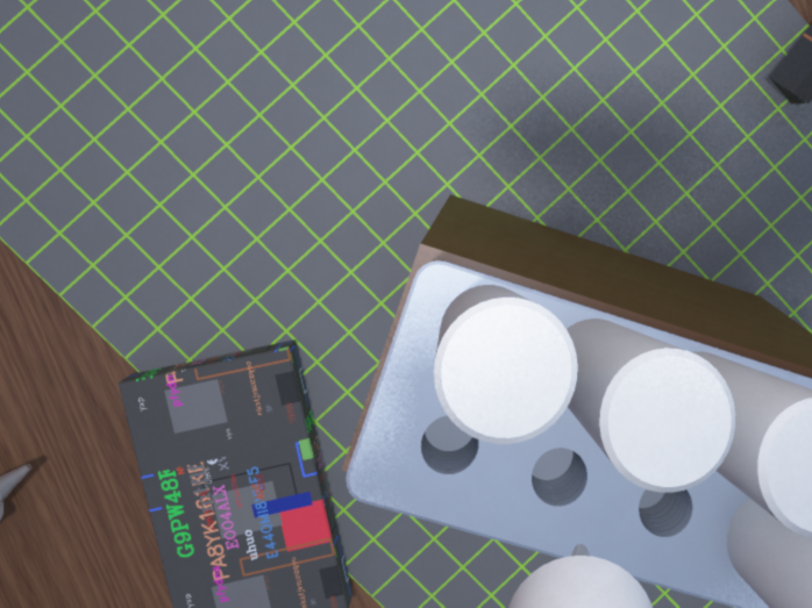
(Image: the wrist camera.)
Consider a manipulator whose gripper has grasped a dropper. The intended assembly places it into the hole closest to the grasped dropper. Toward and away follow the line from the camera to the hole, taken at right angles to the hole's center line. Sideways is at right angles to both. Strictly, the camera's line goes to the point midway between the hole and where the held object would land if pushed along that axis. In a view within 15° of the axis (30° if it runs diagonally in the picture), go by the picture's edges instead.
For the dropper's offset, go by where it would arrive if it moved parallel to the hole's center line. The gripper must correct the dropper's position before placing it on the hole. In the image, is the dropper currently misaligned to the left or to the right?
To the left

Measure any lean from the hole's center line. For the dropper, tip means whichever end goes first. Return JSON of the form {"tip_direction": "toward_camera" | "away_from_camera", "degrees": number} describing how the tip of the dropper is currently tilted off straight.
{"tip_direction": "toward_camera", "degrees": 2}

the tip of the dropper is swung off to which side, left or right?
right
